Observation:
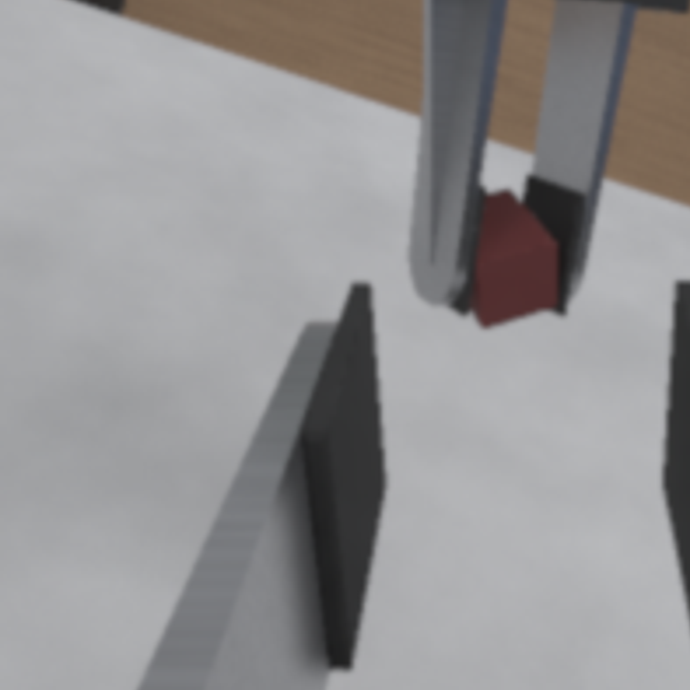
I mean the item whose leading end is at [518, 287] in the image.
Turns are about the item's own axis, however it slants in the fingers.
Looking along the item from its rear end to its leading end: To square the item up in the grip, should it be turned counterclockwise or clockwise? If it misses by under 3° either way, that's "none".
Counterclockwise
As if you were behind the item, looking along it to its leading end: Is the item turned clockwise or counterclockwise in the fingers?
Clockwise
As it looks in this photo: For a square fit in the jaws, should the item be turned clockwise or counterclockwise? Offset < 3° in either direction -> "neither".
Clockwise
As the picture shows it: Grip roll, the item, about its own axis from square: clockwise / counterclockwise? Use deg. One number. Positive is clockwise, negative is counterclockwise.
-20
